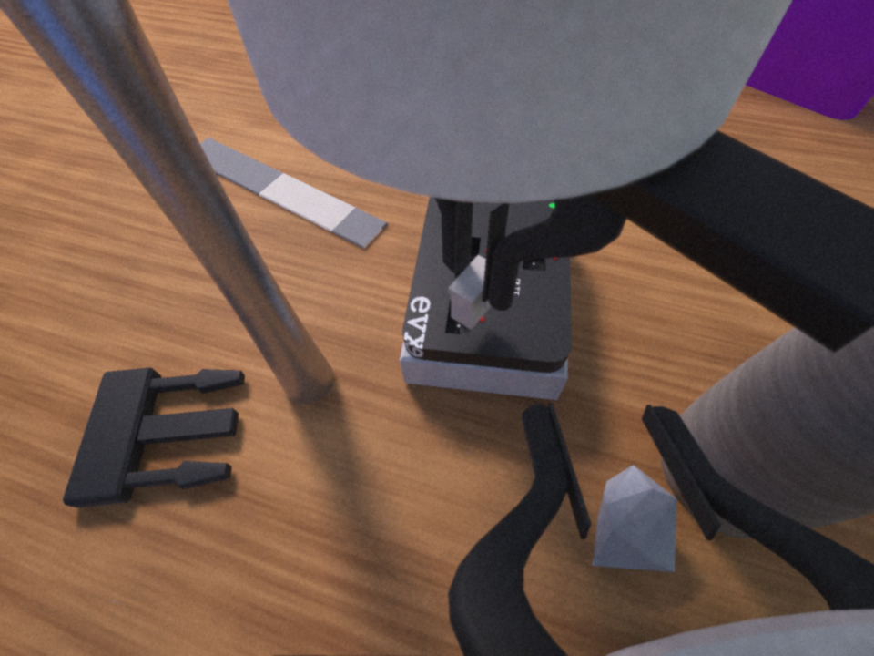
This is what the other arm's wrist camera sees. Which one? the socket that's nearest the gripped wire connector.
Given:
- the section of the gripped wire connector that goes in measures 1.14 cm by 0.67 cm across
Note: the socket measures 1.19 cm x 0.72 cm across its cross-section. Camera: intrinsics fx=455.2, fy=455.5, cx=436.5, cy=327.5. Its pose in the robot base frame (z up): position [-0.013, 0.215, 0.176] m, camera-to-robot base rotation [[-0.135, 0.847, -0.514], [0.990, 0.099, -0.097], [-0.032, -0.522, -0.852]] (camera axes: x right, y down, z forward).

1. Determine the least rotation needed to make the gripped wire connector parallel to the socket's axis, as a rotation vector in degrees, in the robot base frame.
[0, 0, 0]
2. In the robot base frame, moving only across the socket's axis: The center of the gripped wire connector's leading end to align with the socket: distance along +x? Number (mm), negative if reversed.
-2.9
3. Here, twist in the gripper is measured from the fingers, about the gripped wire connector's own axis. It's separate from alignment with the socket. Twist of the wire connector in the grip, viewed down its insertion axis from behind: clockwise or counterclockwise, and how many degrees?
Counterclockwise 12°
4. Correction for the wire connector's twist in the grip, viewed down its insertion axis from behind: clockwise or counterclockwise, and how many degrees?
Clockwise 12°
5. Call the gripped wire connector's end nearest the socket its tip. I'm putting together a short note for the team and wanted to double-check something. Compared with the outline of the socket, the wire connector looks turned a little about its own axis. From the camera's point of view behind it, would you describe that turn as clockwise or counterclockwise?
Clockwise
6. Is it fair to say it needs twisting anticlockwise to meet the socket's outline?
Yes
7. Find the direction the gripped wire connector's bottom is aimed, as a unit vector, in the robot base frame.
[0.00, 0.00, -1.00]
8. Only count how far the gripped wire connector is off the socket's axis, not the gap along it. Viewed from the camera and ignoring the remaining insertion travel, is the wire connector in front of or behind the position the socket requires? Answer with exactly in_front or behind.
in_front
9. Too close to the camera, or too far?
Too close.
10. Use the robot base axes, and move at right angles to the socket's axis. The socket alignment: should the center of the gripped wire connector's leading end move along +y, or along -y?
-y
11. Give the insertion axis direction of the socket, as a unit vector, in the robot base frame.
[0.00, 0.00, -1.00]
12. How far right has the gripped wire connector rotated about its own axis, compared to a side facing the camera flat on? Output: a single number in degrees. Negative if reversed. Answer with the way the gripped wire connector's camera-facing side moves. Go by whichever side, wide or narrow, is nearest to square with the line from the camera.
-32
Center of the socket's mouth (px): (459,317)
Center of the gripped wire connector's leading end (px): (473,309)
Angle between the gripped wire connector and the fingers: 0°
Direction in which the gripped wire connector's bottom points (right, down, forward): [0.03, 0.52, 0.85]
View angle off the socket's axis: 33°
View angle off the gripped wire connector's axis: 34°
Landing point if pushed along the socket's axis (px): (472,326)
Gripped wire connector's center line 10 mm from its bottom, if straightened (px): (474,287)
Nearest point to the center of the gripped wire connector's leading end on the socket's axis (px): (459,299)
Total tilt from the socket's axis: 0°
